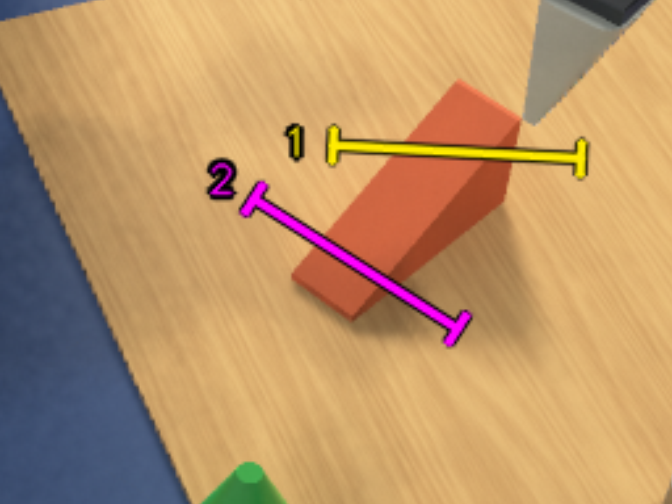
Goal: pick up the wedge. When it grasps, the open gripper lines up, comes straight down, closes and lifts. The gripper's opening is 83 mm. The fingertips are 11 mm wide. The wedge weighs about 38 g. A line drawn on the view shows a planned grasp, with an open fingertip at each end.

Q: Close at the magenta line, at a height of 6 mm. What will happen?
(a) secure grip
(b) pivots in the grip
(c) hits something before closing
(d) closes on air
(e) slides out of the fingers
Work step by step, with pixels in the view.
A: Open fingertips: [253, 199] and [457, 328]
Way in: clear.
The fingers overlap it by 6 mm from their tips.
Width at the pads: 25 mm
Once gripped, the pads press on it head-on.
Weight: about 38 g
Center of mass: [426, 194], 34 mm horizontally from the middle of where it's gripped
The pads can hold that.
Answer: a
